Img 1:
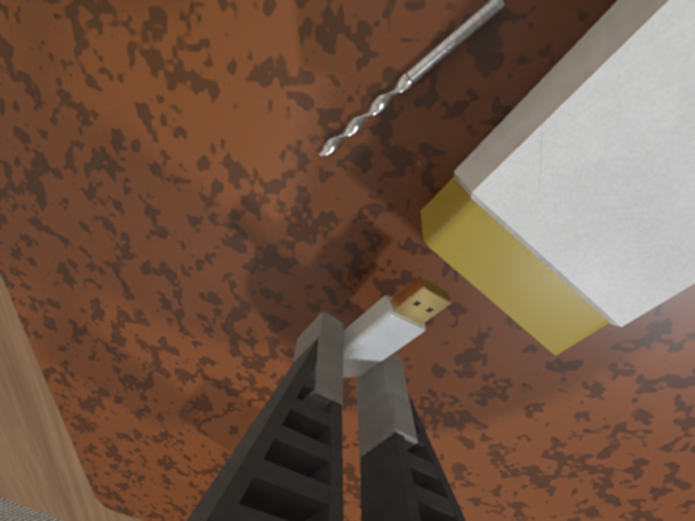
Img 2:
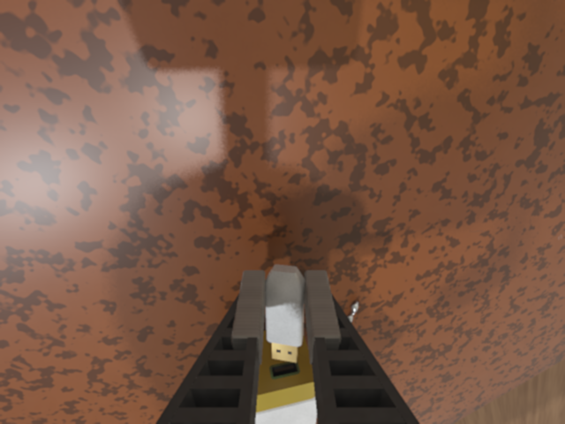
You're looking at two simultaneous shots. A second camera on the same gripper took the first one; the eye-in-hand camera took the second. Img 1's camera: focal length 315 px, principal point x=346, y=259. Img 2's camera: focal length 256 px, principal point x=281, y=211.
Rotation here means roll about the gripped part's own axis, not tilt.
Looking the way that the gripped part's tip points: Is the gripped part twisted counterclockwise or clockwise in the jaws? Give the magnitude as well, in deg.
clockwise, 11 deg
